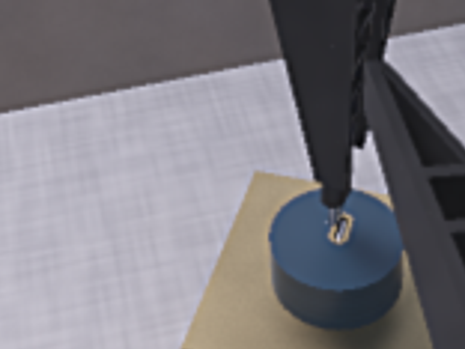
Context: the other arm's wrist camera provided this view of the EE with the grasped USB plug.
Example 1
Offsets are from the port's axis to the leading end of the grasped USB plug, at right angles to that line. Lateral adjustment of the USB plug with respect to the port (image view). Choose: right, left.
Right
